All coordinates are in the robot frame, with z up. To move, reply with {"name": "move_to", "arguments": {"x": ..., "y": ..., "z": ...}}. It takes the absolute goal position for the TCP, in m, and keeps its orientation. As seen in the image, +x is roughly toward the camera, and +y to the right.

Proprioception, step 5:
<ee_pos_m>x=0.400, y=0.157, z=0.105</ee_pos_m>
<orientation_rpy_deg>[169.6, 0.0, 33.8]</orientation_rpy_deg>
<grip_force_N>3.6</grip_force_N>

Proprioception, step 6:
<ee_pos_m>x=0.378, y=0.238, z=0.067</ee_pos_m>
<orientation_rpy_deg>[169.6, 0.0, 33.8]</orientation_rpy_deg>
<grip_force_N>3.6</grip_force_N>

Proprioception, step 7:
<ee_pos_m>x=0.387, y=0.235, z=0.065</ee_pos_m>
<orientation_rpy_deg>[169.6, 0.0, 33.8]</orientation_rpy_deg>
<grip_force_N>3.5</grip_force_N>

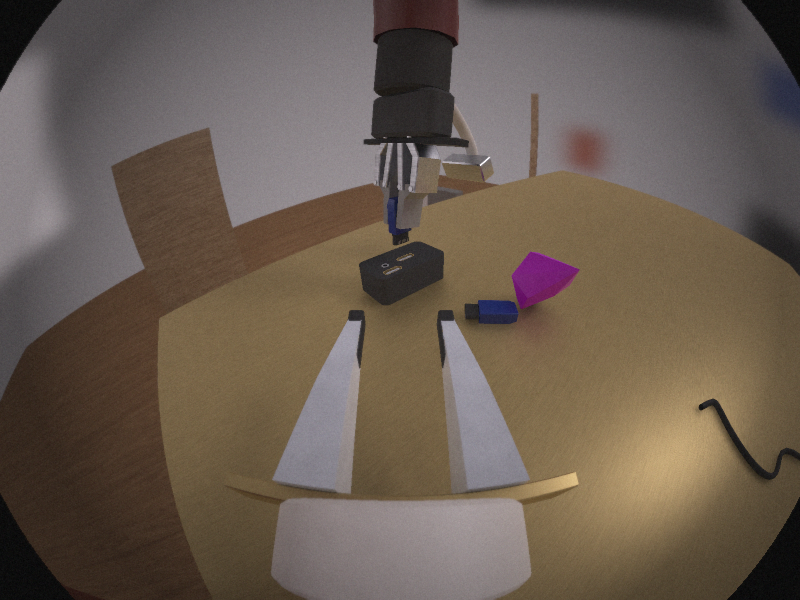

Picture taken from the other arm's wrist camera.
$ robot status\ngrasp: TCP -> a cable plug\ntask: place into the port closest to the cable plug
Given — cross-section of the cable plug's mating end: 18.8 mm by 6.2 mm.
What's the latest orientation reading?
[169.6, 0.0, 33.8]

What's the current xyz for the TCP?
x=0.387, y=0.235, z=0.065
